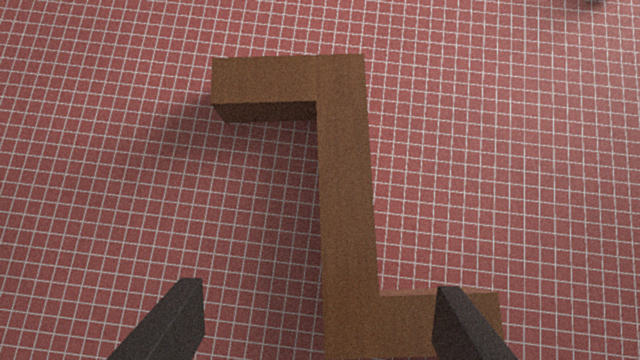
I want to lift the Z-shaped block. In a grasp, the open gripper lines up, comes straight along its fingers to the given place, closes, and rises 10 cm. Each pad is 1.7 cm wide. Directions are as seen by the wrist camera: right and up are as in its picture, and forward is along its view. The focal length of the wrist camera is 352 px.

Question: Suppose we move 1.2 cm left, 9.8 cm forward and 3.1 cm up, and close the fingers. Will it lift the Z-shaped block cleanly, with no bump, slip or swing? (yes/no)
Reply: no

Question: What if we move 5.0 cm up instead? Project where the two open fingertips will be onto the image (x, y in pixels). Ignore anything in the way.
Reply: (203, 118) and (434, 125)

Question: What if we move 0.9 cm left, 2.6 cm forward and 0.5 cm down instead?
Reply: (204, 294) and (383, 300)

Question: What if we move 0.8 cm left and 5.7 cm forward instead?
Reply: (230, 258) and (372, 263)

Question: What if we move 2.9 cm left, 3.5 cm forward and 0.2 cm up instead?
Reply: (156, 266) and (322, 271)

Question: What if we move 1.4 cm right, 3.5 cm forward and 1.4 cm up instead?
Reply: (272, 234) and (440, 240)

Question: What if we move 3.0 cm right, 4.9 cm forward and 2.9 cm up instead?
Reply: (319, 191) and (470, 195)
